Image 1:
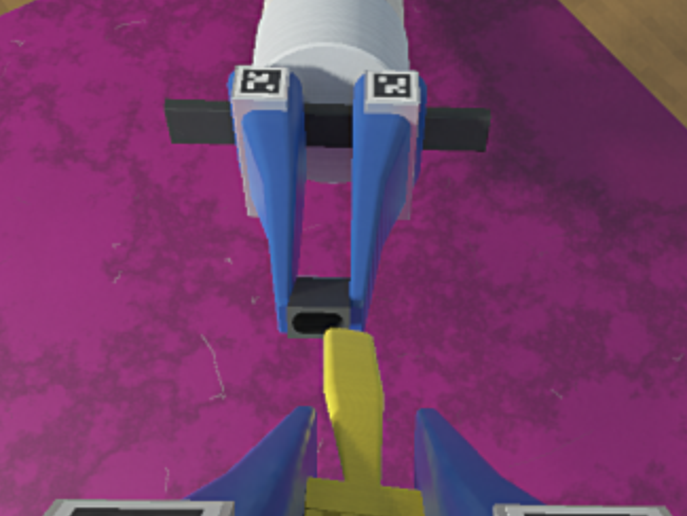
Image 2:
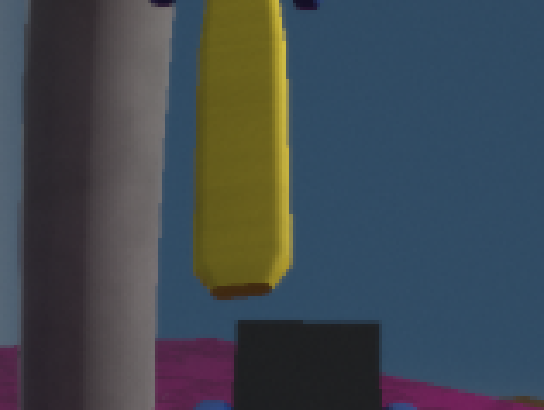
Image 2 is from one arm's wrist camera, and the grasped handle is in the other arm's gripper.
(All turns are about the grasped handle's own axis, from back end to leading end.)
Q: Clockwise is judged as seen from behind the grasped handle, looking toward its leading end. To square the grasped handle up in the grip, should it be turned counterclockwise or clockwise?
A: Counterclockwise
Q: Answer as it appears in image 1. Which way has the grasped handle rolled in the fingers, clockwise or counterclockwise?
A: Clockwise
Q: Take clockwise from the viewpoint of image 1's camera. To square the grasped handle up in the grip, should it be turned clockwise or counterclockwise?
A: Counterclockwise
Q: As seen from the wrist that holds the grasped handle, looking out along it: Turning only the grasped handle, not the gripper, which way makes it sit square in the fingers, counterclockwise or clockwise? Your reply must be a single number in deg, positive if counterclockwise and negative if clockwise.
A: +8
